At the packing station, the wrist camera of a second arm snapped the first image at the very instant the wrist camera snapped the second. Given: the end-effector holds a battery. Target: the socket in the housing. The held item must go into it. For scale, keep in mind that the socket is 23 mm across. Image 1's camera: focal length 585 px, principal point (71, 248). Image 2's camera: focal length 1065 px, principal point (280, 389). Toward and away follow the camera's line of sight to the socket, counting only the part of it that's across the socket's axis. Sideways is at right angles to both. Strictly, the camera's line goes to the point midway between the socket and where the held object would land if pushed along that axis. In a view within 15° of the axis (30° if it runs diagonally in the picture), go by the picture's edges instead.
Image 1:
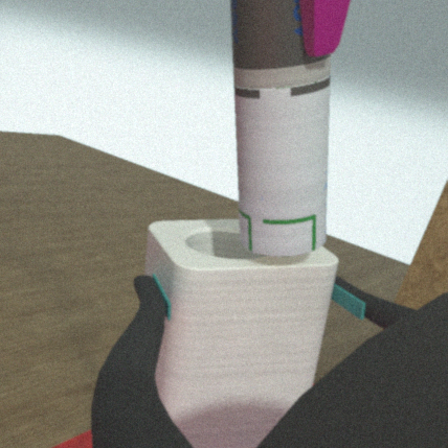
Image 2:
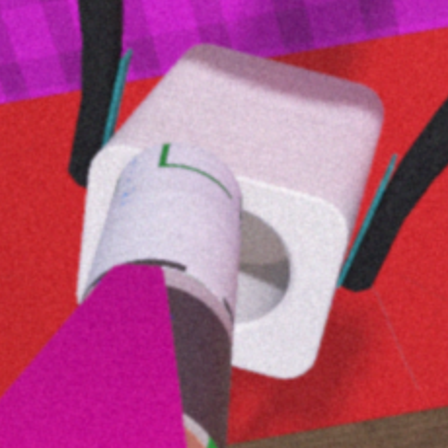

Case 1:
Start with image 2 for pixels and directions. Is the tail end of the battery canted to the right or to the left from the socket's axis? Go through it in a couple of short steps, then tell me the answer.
Tip at (178, 202)
20 mm back along its center line: (168, 260)
If it were straight, that would be at (143, 257)
The difference has a component of 22.9 px to the right
At about 6.83 px/mm, that's 22.9 / 6.83 = 3.4 mm
Its tail end leans asin(3.4 / 20) = 10° that way, so its tip points to the left
Answer: Right
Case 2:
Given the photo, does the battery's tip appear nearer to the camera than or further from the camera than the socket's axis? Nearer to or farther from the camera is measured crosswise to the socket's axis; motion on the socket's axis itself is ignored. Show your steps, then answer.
Image 2: tip at (178, 202), socket at (224, 270)
Image 1: tip at (282, 239), socket at (227, 241)
Let g be the gap along the axis, d the offset away from image 2's camera, and s the offset to the right in image 2
s ≈ -12.3 mm
In image 2 it looks -6.6 mm out along the axis: 0.51 g + 0.86 d + 0.05 s = -6.6
In image 1 it looks 2.4 mm out along the axis: 0.94 g + 0.34 d - 0.05 s = 2.4
Solving: g = 5.6 mm, d = -10.3 mm
Answer: Nearer
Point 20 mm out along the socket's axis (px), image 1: (236, 173)
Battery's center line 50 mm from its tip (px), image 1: (280, 38)
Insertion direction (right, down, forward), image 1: [-0.02, 0.93, 0.38]
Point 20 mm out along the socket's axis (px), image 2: (196, 328)
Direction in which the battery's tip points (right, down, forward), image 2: [0.00, -0.57, 0.82]
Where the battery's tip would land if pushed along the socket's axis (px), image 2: (187, 188)
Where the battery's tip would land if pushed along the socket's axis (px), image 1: (278, 259)
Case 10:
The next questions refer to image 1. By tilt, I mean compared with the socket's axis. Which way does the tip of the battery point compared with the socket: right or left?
Right
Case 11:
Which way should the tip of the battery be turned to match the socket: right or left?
Left
